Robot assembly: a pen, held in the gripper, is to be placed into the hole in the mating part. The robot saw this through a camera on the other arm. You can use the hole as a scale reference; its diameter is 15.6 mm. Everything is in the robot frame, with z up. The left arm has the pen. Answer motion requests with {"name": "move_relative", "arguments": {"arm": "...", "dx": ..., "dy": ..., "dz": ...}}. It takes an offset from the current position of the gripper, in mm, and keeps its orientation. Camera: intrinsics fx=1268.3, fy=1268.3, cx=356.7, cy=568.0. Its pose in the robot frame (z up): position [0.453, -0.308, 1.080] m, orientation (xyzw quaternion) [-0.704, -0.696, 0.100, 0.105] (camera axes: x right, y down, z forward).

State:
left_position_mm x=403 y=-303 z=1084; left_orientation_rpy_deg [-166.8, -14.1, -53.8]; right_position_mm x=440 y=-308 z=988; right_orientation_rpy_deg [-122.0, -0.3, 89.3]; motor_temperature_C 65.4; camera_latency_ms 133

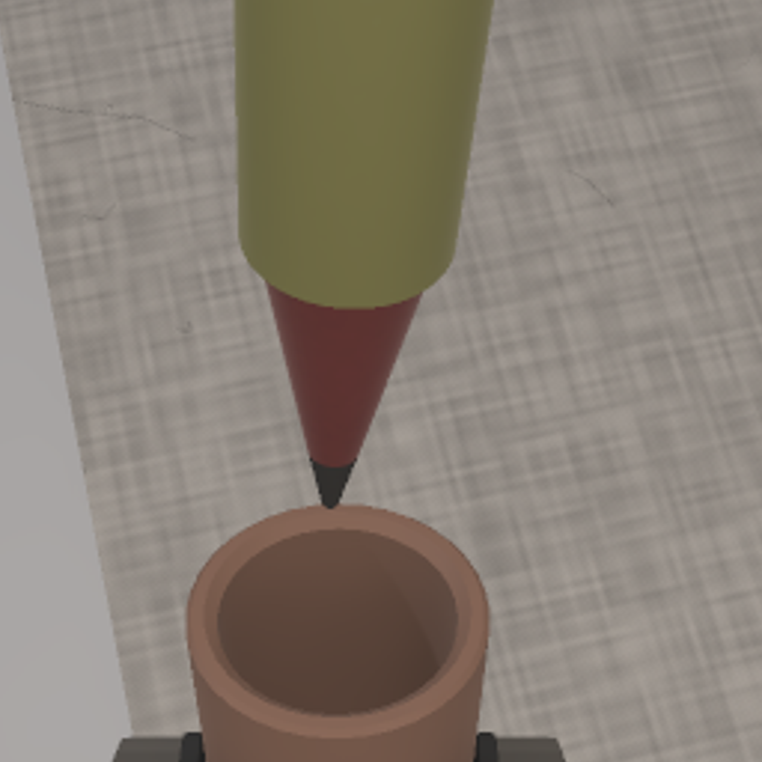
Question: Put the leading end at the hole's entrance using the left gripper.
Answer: {"name": "move_relative", "arguments": {"arm": "left", "dx": 5, "dy": 0, "dz": -7}}
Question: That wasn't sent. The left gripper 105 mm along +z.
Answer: {"name": "move_relative", "arguments": {"arm": "left", "dx": 0, "dy": 0, "dz": 105}}
